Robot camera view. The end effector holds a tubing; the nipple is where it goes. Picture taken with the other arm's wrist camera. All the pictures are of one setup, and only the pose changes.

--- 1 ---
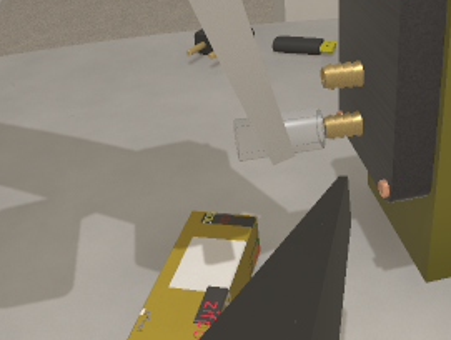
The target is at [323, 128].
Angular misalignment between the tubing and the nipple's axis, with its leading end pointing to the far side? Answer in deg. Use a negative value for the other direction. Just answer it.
0
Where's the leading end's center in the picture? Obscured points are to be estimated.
[320, 128]
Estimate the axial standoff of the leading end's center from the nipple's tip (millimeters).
1.2

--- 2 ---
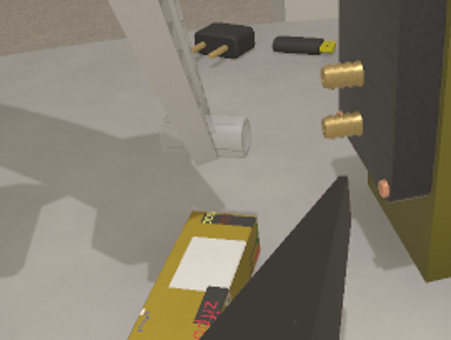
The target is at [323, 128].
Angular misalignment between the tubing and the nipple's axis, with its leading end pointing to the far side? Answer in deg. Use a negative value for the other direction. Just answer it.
-19
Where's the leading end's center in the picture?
[246, 137]
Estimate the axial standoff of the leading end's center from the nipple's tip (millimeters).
28.0

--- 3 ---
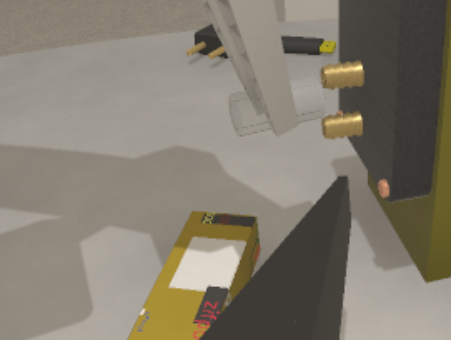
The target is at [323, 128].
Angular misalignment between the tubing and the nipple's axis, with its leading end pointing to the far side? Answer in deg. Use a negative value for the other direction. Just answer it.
10
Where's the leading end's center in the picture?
[317, 97]
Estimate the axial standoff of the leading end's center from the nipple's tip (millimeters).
1.6

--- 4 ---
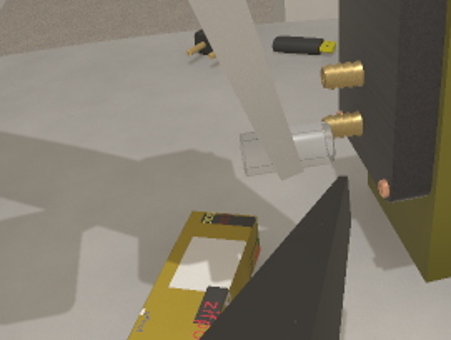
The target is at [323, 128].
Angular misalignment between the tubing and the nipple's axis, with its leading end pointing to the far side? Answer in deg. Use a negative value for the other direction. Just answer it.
0
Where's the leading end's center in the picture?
[329, 142]
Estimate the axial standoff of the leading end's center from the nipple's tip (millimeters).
0.1

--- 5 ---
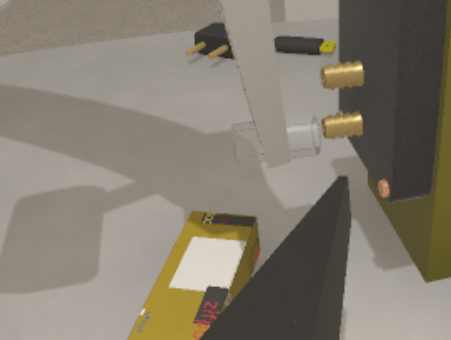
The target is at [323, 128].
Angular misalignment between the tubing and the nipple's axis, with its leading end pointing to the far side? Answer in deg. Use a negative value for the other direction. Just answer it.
1
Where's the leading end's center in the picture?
[316, 135]
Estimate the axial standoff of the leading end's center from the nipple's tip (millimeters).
2.0

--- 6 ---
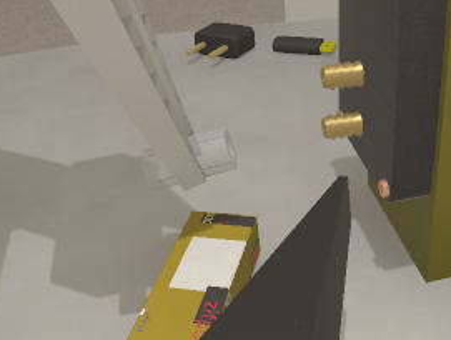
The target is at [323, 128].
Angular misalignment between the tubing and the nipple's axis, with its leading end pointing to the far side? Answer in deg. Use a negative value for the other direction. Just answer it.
-14
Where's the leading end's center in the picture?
[230, 148]
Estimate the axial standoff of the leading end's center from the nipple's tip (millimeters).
34.6

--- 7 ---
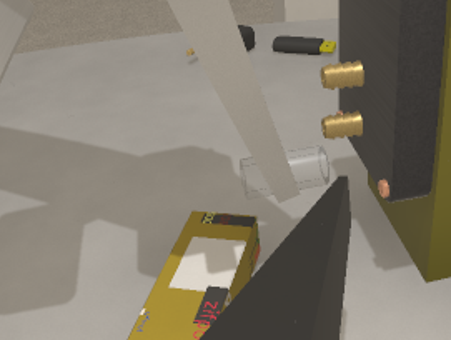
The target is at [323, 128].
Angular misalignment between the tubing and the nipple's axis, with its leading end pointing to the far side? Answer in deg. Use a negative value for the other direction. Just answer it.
2
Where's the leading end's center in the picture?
[324, 164]
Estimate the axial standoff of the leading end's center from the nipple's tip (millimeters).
0.5

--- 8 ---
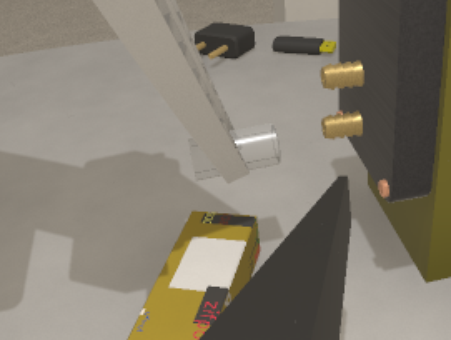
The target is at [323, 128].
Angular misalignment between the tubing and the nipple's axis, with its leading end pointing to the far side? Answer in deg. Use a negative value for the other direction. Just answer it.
1
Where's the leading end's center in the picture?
[275, 143]
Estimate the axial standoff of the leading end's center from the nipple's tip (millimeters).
18.0
